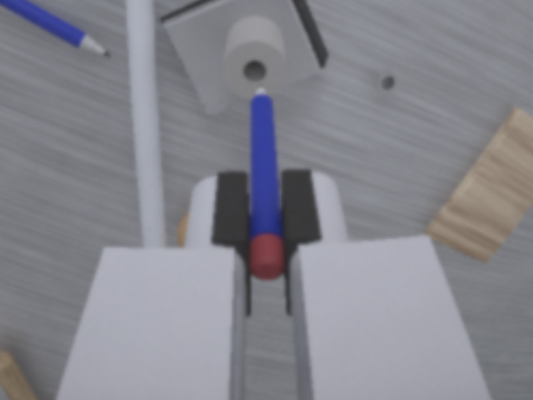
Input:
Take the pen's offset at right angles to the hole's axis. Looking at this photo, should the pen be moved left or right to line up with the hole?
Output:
It should be moved left.

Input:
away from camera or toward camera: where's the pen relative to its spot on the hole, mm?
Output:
away from camera, 2.1 mm

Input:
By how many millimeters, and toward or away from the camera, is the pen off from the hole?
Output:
2.1 mm away from the camera.
